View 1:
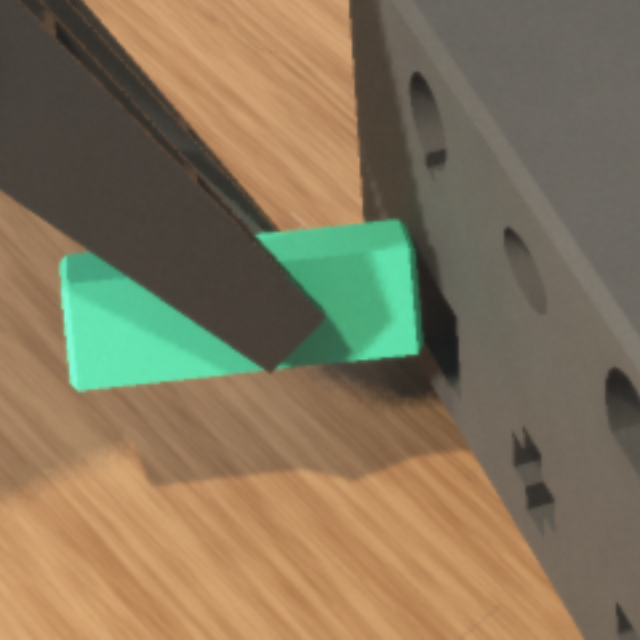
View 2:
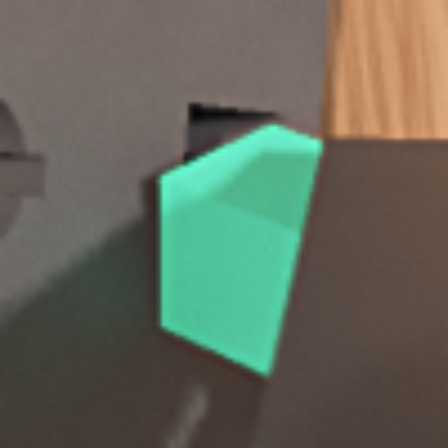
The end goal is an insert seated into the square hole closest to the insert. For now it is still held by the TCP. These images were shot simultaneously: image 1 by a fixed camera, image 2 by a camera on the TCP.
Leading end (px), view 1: (414, 285)
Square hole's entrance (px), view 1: (439, 328)
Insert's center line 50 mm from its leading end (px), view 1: (74, 321)
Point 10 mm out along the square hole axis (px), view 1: (375, 345)
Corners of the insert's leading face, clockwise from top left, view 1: (406, 226), (415, 251), (423, 344), (413, 317)
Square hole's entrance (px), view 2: (232, 189)
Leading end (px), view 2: (209, 221)
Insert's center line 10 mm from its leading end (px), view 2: (288, 253)
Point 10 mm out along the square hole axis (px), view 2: (313, 195)
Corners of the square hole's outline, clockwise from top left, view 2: (188, 102), (285, 114), (273, 270), (176, 269)
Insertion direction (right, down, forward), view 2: [-0.77, -0.10, 0.64]
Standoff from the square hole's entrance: 2.4 mm
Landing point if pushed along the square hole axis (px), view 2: (190, 220)
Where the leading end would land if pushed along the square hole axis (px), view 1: (429, 281)

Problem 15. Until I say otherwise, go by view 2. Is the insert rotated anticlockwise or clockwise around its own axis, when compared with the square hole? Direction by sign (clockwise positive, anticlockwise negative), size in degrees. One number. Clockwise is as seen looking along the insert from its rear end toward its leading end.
-22

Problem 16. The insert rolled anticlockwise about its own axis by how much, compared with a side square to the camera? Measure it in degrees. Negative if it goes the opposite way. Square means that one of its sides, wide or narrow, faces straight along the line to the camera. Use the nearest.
34

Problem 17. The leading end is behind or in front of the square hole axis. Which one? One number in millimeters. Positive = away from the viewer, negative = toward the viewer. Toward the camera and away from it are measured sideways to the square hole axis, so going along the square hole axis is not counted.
-6.4

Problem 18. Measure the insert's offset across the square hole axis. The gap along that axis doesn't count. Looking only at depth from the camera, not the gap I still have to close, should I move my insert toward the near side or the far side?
Toward the far side.

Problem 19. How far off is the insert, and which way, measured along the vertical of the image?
3.4 mm toward the bottom

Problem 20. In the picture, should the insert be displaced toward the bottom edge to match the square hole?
No
